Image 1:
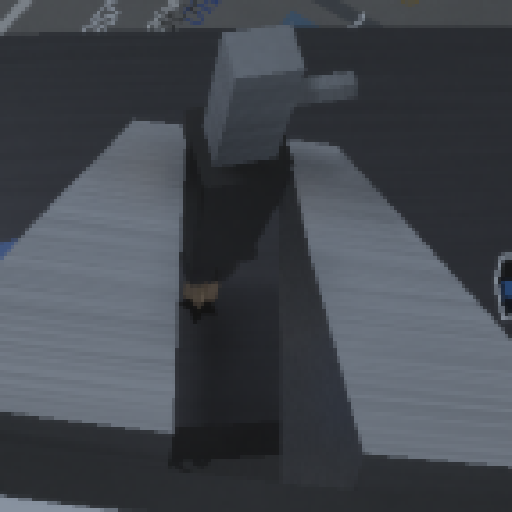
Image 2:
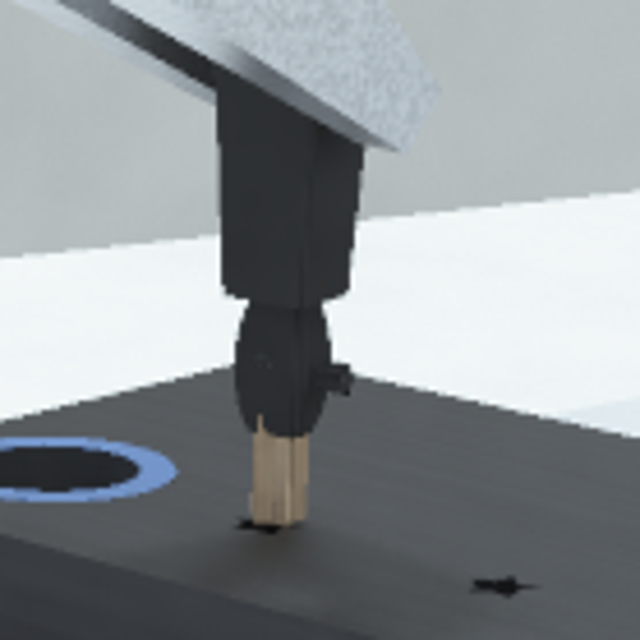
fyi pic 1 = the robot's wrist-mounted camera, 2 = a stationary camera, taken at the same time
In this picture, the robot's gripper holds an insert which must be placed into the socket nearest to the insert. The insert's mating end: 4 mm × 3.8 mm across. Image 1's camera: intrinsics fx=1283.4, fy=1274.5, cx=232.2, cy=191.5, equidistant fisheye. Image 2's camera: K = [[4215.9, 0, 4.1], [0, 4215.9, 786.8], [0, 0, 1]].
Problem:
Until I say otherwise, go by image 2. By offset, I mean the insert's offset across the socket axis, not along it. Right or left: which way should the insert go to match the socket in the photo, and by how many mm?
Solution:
Left, 0.8 mm

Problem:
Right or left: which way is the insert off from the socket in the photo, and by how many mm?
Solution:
Right, 0.8 mm

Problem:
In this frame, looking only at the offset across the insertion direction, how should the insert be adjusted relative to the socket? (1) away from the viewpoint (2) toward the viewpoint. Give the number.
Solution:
2

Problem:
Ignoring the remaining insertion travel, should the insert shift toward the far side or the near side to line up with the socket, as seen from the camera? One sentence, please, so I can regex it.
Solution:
It should shift toward the near side.
